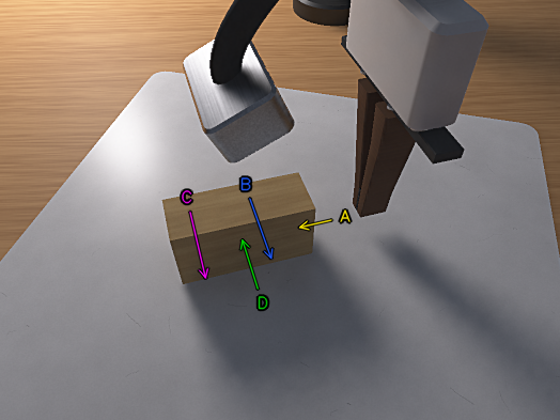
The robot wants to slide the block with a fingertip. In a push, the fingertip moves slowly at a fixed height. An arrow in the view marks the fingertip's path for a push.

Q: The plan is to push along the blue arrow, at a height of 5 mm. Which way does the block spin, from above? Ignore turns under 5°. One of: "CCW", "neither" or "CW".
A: CW
